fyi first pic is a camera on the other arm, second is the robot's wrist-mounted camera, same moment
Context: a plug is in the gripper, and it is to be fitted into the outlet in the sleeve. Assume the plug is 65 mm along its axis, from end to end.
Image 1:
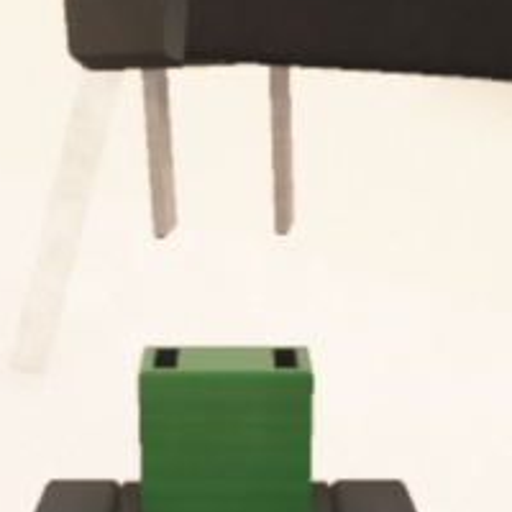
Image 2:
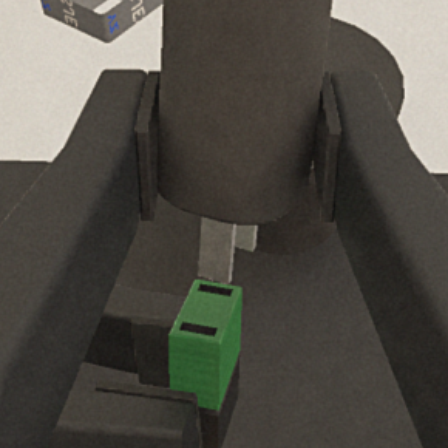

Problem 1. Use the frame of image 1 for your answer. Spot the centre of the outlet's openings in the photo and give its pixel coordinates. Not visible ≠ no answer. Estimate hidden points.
(225, 358)
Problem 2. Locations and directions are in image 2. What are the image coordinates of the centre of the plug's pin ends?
(227, 262)
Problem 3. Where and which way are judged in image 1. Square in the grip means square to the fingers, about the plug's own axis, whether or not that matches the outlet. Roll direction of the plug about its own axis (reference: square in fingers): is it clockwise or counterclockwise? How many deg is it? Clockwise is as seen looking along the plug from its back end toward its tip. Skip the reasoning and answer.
Clockwise, 22°
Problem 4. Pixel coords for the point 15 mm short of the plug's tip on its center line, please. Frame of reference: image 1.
(217, 81)
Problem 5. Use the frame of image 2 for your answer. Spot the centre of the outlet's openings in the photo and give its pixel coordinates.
(207, 308)
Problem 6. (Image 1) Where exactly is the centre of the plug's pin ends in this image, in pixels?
(225, 232)
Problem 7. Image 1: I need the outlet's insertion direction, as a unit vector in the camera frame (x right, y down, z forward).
[0.00, 0.90, 0.43]
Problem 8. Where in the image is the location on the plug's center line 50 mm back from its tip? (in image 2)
(247, 18)
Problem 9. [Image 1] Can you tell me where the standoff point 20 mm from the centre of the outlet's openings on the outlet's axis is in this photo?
(225, 163)
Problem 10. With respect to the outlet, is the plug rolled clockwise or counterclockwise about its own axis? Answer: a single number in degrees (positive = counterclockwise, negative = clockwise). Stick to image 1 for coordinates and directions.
-8
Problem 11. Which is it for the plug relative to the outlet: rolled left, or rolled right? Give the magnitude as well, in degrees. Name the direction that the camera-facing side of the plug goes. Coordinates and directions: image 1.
Left, 8°
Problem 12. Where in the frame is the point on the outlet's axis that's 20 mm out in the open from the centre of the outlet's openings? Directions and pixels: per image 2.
(207, 227)
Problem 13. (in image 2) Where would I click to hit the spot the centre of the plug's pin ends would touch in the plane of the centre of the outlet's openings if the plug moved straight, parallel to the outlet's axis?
(226, 312)
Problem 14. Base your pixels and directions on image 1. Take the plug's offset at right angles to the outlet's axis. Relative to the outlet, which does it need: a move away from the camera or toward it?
toward
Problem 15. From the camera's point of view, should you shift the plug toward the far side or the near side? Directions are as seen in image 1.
The near side
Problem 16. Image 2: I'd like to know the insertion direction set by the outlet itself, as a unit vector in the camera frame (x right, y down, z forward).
[-0.03, 0.89, 0.45]
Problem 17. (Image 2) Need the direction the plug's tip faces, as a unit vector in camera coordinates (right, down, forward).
[-0.08, 0.91, 0.41]
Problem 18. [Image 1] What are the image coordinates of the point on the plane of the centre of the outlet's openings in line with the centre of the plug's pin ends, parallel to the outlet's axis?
(225, 347)
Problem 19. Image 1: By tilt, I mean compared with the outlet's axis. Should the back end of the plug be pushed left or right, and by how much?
Right, 3°
